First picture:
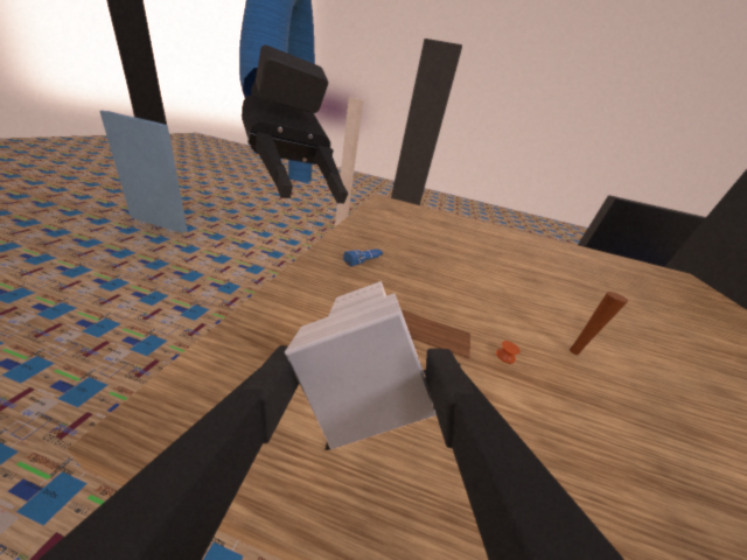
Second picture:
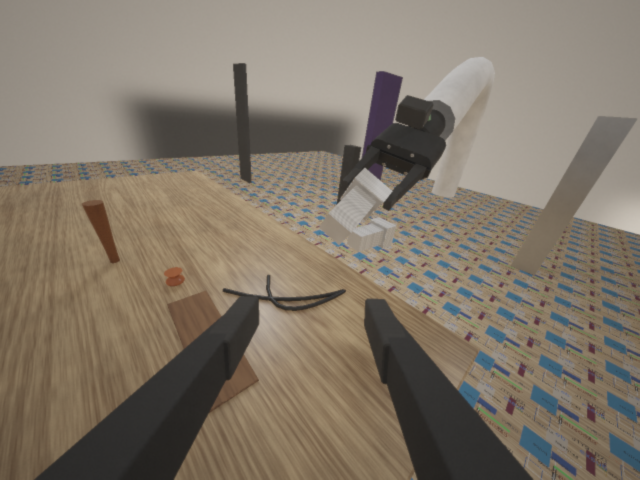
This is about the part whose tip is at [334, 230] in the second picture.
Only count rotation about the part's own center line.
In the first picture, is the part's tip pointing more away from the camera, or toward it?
Away
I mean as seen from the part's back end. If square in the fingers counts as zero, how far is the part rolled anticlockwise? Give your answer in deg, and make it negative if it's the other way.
+21
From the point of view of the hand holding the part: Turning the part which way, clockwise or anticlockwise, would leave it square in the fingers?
Clockwise
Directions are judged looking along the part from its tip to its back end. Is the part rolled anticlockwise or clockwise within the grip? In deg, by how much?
Clockwise, 21°
